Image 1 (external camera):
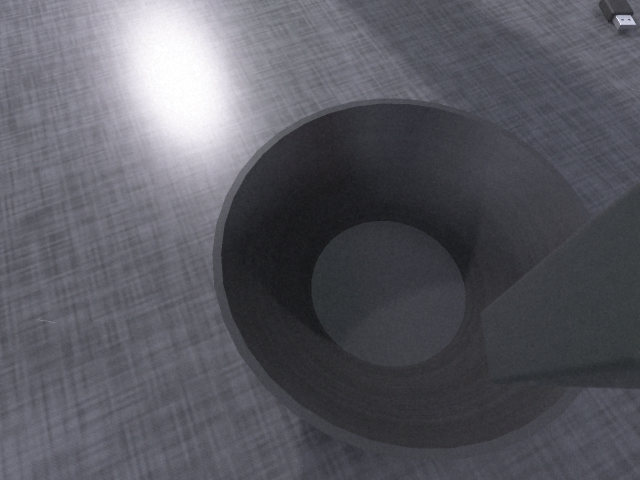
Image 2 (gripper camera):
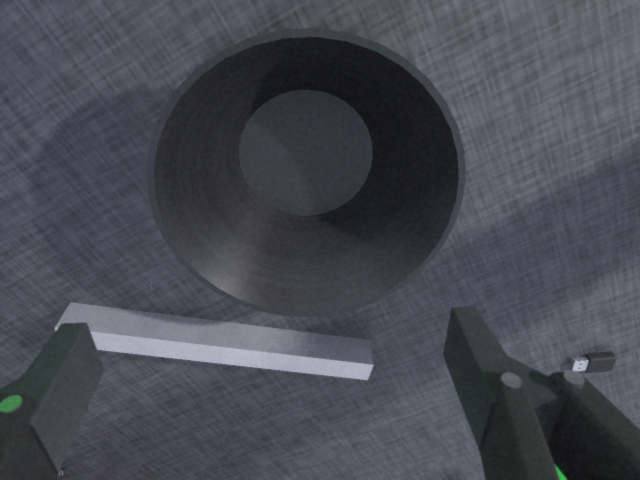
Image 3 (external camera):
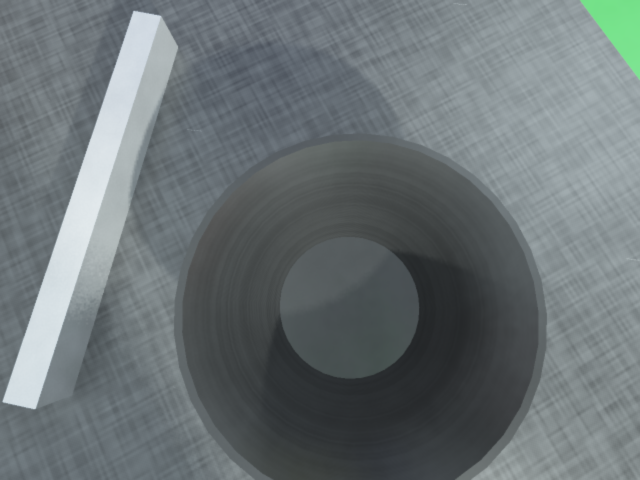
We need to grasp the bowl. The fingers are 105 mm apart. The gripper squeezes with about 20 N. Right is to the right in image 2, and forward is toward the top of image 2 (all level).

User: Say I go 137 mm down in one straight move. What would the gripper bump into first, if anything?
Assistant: The bowl
